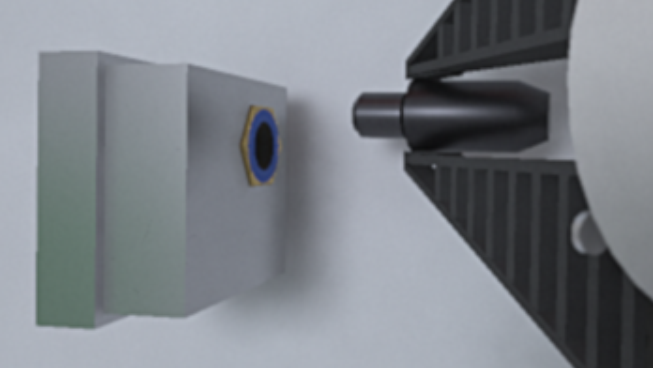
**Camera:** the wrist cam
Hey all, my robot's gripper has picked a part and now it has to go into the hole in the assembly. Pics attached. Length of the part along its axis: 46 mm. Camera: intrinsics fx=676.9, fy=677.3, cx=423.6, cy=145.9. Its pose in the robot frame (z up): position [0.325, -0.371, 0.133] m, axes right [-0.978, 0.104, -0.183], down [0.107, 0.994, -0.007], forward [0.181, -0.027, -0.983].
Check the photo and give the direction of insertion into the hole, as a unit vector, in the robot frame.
[0.99, -0.11, 0.00]

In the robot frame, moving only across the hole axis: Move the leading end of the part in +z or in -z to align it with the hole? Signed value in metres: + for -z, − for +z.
-0.0077

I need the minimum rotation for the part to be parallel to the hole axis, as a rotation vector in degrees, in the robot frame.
[0, -3, 1]

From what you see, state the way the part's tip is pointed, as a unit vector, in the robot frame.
[0.99, -0.13, -0.05]

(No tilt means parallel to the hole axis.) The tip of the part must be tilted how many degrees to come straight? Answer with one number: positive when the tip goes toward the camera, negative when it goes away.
+3°

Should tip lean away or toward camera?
toward

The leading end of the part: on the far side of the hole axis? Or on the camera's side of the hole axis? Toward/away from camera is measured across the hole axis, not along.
far side

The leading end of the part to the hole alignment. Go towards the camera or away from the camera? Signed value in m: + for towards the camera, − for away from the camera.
+0.0079
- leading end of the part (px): (356, 115)
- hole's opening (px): (264, 146)
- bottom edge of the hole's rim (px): (264, 170)
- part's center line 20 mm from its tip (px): (437, 115)
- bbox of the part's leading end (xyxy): [351, 99, 362, 131]
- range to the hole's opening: 16.4 cm
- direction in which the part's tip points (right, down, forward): [-0.97, -0.02, 0.23]
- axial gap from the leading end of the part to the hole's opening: 0.0204 m
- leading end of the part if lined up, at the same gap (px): (347, 146)
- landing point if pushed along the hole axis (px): (277, 115)
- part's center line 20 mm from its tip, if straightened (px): (438, 115)
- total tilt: 3 degrees
